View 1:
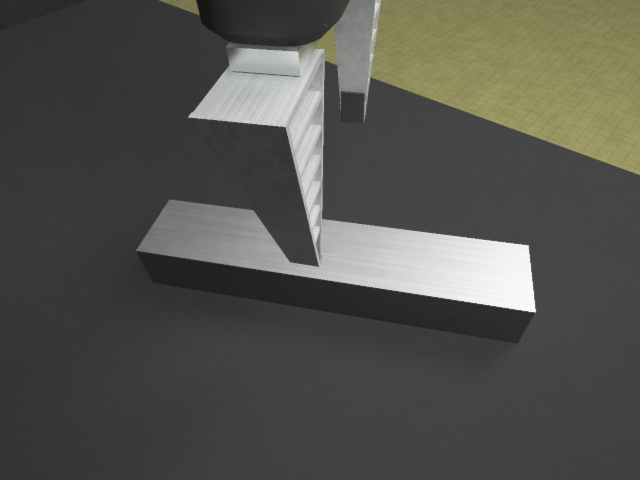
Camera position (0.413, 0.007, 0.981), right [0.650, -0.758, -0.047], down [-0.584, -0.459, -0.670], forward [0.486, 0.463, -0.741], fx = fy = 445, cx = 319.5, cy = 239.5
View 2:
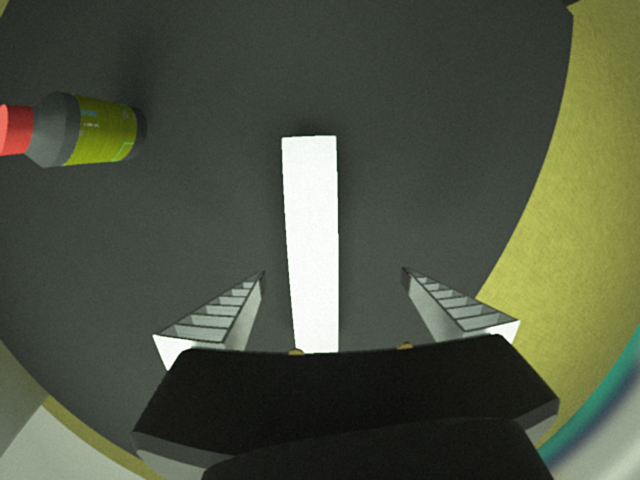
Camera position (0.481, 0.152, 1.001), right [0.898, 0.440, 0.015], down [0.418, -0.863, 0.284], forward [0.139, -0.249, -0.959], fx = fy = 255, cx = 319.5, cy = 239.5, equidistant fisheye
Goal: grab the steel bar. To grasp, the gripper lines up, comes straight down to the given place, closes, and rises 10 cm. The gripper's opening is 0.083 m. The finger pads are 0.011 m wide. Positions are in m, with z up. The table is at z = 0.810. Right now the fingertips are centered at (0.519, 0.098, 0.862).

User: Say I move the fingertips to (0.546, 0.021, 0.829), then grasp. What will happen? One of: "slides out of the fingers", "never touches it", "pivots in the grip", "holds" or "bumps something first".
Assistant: pivots in the grip
